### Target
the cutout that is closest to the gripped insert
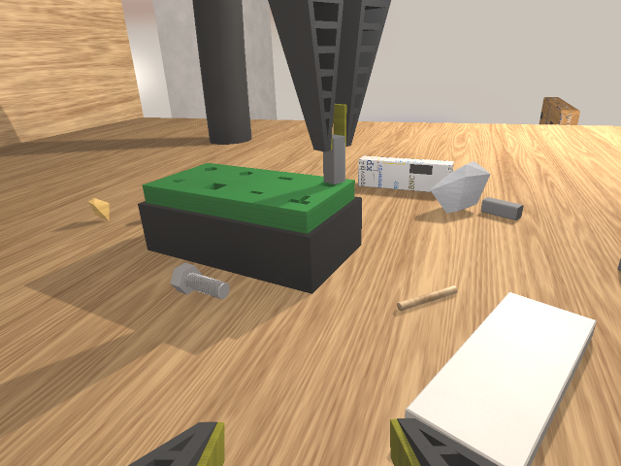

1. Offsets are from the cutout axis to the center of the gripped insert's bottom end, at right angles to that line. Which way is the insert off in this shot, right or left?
It's off to the right.
